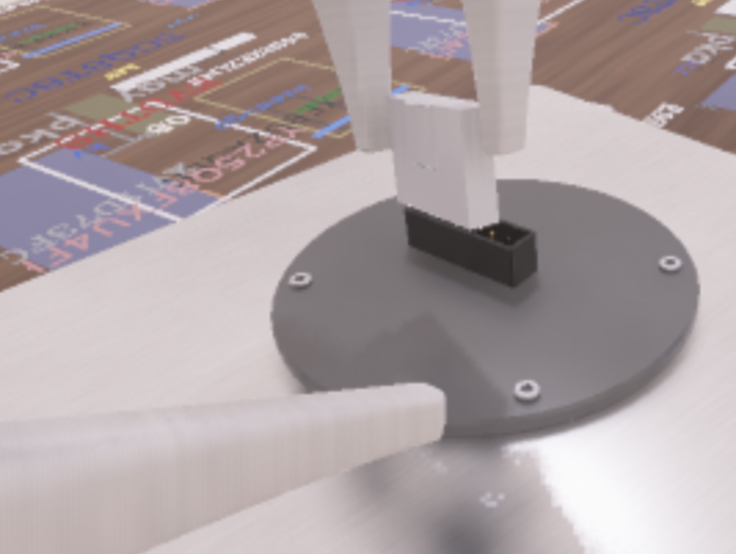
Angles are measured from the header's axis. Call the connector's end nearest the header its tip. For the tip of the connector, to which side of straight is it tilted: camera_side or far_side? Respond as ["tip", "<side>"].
["tip", "camera_side"]

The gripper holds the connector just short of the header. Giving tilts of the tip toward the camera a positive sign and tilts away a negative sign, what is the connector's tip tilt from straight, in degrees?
+14°

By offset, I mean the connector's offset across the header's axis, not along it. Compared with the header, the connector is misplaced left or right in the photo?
Left

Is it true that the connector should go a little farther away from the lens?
Yes

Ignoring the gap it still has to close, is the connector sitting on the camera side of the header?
Yes
